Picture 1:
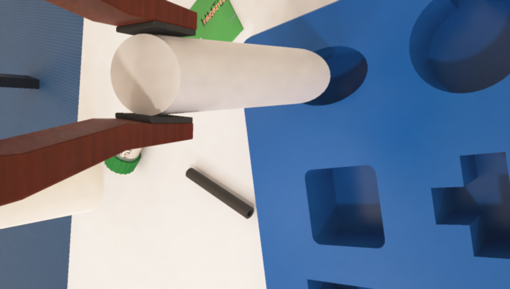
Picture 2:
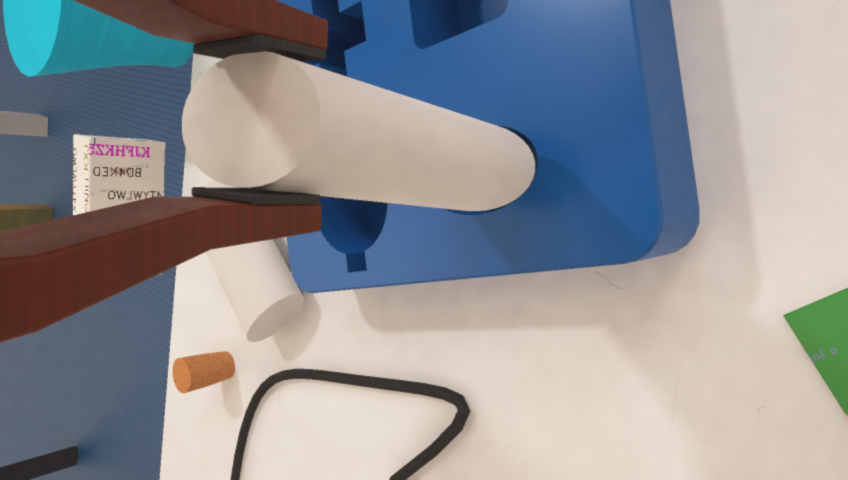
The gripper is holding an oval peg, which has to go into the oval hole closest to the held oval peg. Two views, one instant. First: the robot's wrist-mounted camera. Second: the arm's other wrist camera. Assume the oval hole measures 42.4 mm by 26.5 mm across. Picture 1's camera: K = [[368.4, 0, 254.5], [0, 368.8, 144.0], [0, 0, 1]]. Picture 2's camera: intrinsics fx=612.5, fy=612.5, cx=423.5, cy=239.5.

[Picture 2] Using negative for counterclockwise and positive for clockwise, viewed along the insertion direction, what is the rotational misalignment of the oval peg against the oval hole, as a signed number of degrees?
+14°
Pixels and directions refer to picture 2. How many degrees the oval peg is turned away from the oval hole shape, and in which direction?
14° clockwise
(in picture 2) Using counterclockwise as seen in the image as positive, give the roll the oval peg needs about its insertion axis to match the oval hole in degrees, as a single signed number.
14
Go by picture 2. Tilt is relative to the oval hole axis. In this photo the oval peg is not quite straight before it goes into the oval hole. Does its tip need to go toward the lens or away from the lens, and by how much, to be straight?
Toward the lens, 3°
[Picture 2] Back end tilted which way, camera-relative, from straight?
Toward the camera.
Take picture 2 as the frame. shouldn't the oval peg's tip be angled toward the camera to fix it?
yes
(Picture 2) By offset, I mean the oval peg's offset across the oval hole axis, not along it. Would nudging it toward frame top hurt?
Yes
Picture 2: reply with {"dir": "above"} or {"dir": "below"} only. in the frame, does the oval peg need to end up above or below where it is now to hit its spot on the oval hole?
{"dir": "below"}
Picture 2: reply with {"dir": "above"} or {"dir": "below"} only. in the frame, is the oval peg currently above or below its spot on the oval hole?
{"dir": "above"}
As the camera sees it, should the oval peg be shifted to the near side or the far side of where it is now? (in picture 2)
the far side
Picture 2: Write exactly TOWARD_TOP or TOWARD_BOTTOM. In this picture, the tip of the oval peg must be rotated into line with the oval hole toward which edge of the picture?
TOWARD_TOP
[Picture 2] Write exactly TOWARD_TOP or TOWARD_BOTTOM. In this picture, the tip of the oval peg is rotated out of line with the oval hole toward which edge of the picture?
TOWARD_BOTTOM
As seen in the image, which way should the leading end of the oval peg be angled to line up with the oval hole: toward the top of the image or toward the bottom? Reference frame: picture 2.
top
